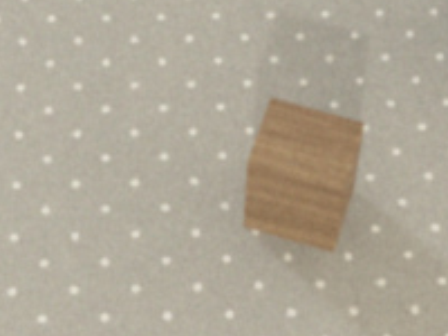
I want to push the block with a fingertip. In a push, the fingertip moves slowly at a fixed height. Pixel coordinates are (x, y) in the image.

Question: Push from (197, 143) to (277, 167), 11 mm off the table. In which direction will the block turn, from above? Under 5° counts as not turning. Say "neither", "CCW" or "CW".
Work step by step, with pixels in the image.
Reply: In the image, it goes mostly right.
The center of mass is at (302, 175). Projected to the push's height, it's at (300, 194).
The push's line passes above the center of mass.
Pushing right, above the center of mass, turns it clockwise.
Answer: CW
